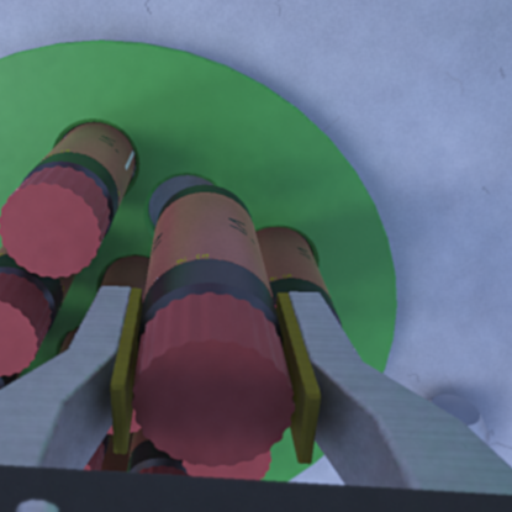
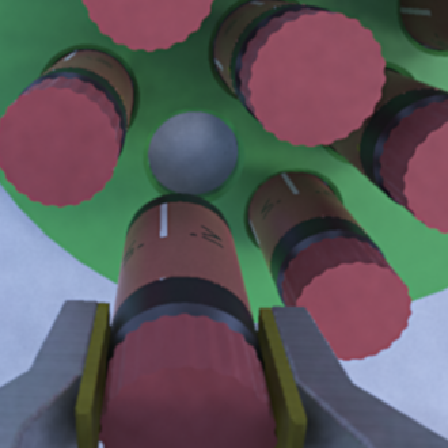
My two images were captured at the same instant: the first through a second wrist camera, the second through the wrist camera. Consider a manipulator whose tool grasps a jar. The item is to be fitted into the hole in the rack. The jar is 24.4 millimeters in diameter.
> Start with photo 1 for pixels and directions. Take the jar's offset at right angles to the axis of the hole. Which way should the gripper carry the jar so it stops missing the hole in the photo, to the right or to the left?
It should carry it to the left.
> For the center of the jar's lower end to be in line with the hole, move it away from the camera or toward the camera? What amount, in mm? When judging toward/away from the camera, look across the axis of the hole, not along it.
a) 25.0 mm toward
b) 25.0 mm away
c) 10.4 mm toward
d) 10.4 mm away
d
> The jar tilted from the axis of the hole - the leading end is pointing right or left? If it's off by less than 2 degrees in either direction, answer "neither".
neither
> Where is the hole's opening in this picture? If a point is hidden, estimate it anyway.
[186, 214]
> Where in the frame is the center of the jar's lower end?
[204, 226]
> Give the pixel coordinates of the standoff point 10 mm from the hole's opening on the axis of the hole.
[186, 227]
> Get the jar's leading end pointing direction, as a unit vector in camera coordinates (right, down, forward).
[0.08, -0.36, 0.93]
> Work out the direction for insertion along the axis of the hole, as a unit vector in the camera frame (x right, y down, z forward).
[0.10, -0.36, 0.93]
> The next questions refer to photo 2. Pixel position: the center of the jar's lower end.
[178, 239]
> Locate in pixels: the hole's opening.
[193, 158]
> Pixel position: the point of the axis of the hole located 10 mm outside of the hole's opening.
[195, 168]
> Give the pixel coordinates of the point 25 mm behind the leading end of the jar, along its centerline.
[180, 292]
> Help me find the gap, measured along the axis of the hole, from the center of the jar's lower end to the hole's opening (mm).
32.3
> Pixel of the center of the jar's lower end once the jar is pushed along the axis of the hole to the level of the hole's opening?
[174, 192]
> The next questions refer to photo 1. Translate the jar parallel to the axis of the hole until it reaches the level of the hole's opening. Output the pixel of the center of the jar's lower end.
[203, 184]
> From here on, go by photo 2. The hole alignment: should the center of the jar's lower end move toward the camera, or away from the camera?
toward
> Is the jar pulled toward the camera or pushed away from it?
pushed
